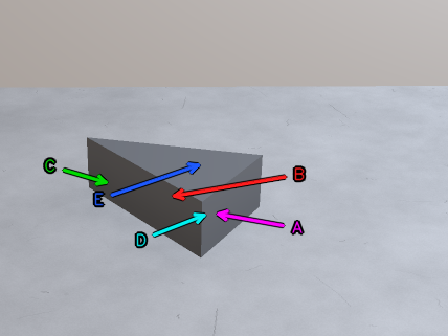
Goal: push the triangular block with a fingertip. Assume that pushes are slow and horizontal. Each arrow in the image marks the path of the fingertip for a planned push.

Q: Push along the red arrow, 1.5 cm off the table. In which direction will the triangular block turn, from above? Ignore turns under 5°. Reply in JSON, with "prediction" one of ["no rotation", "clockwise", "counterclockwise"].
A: {"prediction": "clockwise"}
